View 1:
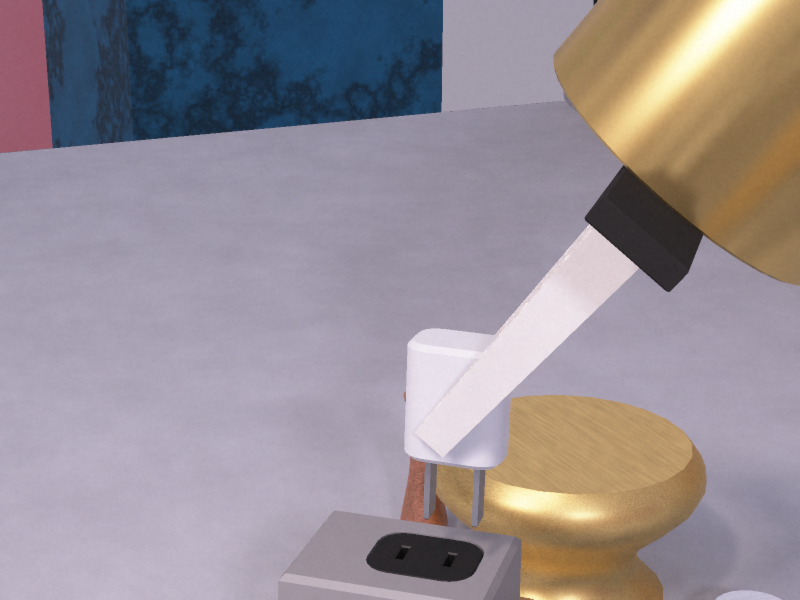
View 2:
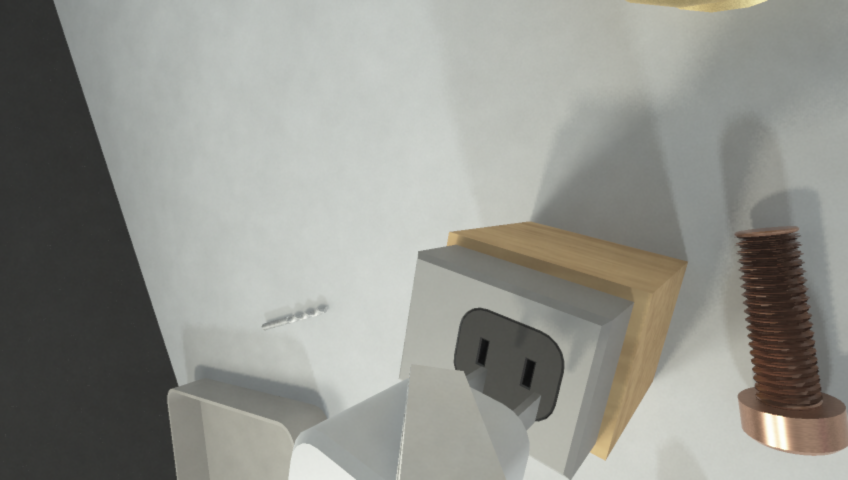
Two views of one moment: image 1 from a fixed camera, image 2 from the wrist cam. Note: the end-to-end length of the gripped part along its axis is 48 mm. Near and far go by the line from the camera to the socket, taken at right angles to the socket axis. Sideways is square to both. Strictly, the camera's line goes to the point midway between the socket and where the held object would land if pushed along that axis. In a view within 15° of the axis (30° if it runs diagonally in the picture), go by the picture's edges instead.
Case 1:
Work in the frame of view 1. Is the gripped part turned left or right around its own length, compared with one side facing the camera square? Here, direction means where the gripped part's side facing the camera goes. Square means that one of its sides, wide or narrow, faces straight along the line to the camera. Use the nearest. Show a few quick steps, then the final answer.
Across its tip, its midline runs from [426, 514] to [480, 523]
Square to the camera, that would run from [425, 517] to [480, 520]
So it's rolled about 14° left
Answer: left

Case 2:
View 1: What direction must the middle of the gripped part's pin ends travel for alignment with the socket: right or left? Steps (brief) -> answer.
Tip at [453, 518], socket at [425, 555]
Gap along the axis ≈ 11.7 mm
Pushed straight in, it lands at [452, 559]
Its miss has a component of 26.9 px right
Scale that way ≈ 3.87 px/mm
Offset = 26.9 / 3.87 = 7.0 mm
Answer: left

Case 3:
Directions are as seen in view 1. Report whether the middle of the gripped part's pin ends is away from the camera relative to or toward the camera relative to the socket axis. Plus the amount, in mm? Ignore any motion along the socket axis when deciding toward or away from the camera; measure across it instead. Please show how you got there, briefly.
View 1: tip at [453, 518], socket at [425, 555]
View 2: tip at [508, 392], socket at [504, 362]
Let g be the gap along the axis, d the offset away from view 1's camera, and s the offset to the right in view 1
s ≈ 6.9 mm
In view 1 it looks 9.4 mm out along the axis: 0.88 g + 0.47 d = 9.4
In view 2 it looks 5.6 mm across the axis (down is positive): -0.8 d + 0.6 s = 5.6
Solving: g = 11.7 mm, d = -1.8 mm
Answer: 1.8 mm toward

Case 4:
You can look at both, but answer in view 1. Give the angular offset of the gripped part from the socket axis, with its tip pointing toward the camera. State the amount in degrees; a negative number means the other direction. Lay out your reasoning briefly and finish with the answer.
Tip at [453, 518]
30 mm back along its center line: [458, 408]
If it were straight, that would be at [455, 409]
The difference has a component of 1.0 px away from the camera
At about 1.52 px/mm, that's 1.0 / 1.52 = 0.7 mm
Its rear end leans asin(0.7 / 30) = 1° that way, so its tip points toward the camera
Answer: 1
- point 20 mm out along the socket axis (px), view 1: [426, 485]
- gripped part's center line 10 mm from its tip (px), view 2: [485, 410]
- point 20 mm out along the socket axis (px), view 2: [459, 392]
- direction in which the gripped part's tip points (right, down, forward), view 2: [0.59, -0.06, 0.80]
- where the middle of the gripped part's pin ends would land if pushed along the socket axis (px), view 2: [530, 374]
